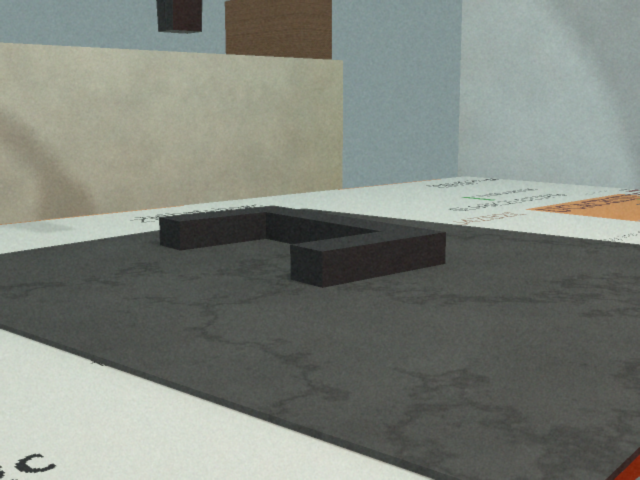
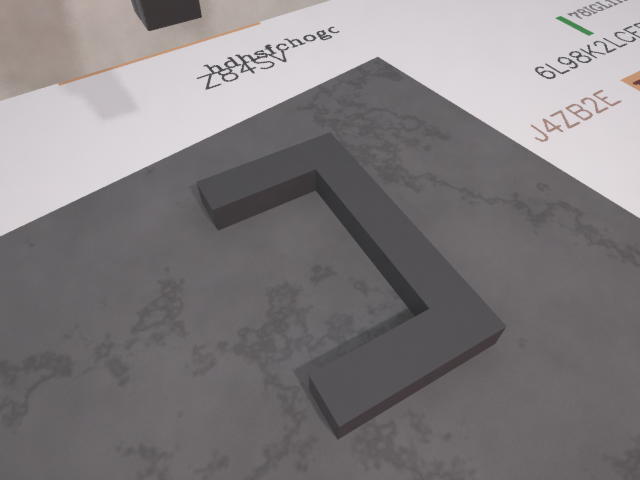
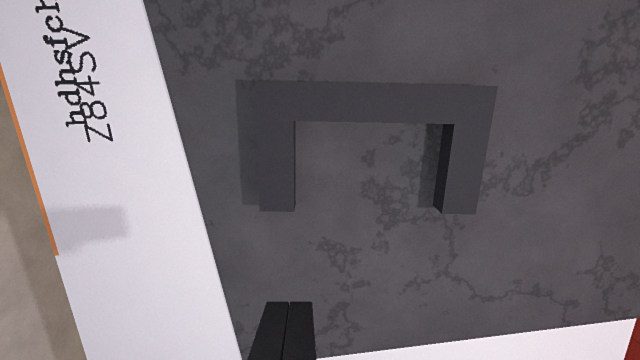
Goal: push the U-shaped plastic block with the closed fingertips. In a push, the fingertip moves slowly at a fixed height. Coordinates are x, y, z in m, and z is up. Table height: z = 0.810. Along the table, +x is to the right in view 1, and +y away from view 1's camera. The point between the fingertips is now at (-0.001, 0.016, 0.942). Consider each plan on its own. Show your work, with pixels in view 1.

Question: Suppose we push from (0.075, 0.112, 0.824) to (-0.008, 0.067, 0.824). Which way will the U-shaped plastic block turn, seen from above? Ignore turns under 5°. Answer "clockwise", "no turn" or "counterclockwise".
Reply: Center of mass: (309, 236)
Path: (311, 209) to (188, 218)
Looking along the push, its line passes 0.084 m right of the center of mass.
Pushing on the right turns it counterclockwise.
Answer: counterclockwise

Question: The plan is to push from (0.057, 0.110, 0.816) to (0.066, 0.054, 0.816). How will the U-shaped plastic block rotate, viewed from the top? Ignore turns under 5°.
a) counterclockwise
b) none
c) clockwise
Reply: Center of mass: (309, 236)
Path: (288, 220) to (298, 231)
Looking along the push, its line passes 0.002 m right of the center of mass.
The fingertip meets that side 59° from head-on, so it slides along it, and the force ends up right of the center of mass.
That turns it counterclockwise.
Answer: a

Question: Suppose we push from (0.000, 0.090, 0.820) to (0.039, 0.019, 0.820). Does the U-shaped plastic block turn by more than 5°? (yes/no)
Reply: Center of mass: (309, 236)
Path: (205, 219) to (252, 235)
Looking along the push, its line passes 0.030 m right of the center of mass.
Pushing on the right turns it counterclockwise.
Answer: yes

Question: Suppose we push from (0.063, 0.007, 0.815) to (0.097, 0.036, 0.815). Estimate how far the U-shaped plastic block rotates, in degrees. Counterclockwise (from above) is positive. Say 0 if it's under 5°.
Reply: Center of mass: (309, 236)
Path: (290, 245) to (344, 237)
The line of the push goes through the center of mass.
That leaves almost no lever to turn it.
Answer: 0

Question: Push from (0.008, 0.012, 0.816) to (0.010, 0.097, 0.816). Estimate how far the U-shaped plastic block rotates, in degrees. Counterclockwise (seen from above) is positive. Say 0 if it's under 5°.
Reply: Center of mass: (309, 236)
Path: (200, 242) to (221, 222)
Looking along the push, its line passes 0.066 m left of the center of mass.
Pushing on the left turns it clockwise.
Answer: -34

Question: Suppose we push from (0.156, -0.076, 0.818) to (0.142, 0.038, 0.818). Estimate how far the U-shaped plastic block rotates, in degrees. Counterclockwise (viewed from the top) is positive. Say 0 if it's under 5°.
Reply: Center of mass: (309, 236)
Path: (469, 268) to (415, 232)
Looking along the push, its line passes 0.070 m right of the center of mass.
Pushing on the right turns it counterclockwise.
Answer: 27
